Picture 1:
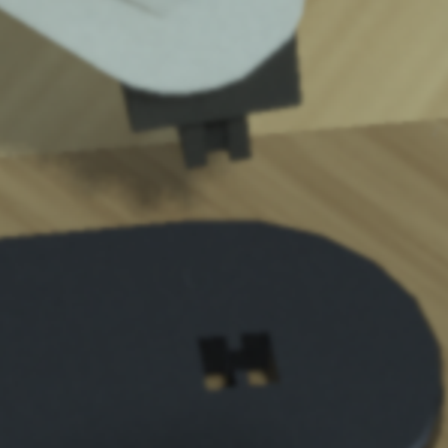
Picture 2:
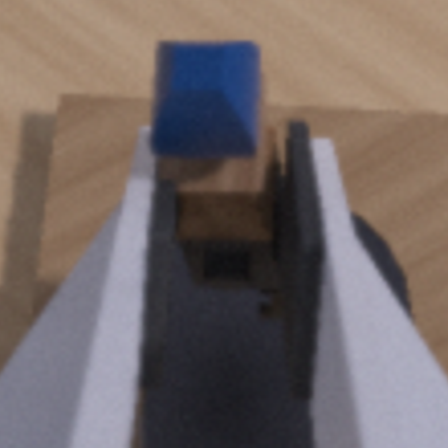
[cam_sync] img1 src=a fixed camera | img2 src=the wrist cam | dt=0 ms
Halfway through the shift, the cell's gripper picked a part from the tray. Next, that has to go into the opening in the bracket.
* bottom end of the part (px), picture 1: (214, 145)
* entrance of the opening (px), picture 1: (238, 360)
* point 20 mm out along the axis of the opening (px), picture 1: (242, 145)
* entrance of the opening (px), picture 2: (280, 299)
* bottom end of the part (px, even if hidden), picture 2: (243, 253)
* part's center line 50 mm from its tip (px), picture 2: (198, 68)
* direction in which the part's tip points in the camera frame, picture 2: [0.10, 0.47, 0.88]
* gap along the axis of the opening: 16.2 mm
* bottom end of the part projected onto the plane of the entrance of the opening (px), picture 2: (242, 306)
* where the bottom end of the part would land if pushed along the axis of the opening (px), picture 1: (212, 317)
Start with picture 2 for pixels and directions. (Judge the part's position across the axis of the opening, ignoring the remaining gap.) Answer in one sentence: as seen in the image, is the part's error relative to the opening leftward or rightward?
Its error is leftward.
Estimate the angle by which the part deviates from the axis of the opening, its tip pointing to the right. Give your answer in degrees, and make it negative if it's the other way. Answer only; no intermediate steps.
5
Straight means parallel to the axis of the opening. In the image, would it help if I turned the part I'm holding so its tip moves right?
No
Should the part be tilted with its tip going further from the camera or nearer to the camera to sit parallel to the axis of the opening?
nearer
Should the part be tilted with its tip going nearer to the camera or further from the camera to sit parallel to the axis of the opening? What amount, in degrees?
nearer, 5°
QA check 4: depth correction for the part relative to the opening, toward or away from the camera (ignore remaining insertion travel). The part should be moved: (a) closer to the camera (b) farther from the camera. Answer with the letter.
b
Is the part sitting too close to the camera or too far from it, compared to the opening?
Too close
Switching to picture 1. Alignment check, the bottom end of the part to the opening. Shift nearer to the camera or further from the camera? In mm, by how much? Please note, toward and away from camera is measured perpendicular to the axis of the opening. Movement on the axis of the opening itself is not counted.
nearer, 4.4 mm
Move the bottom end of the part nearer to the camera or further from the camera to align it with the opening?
nearer
